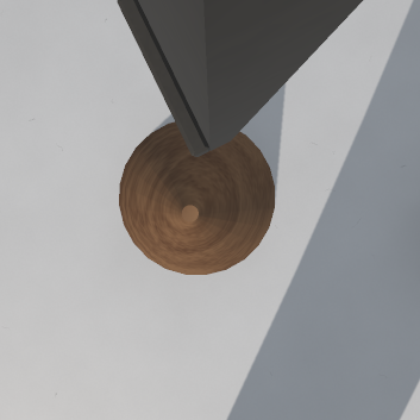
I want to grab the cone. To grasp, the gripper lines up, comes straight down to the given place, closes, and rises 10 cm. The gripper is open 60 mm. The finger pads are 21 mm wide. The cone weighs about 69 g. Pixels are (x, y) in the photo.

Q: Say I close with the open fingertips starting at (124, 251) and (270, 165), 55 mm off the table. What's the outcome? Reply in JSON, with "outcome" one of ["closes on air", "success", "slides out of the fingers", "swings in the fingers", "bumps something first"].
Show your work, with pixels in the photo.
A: Way in: clear.
The fingers overlap it by 22 mm from their tips.
Width at the pads: 24 mm
Once gripped, the pads press on it about 25° from head-on.
Weight: about 69 g
Center of mass: (195, 199), 1 mm horizontally from the middle of where it's gripped
The pads can hold that.
Answer: {"outcome": "success"}
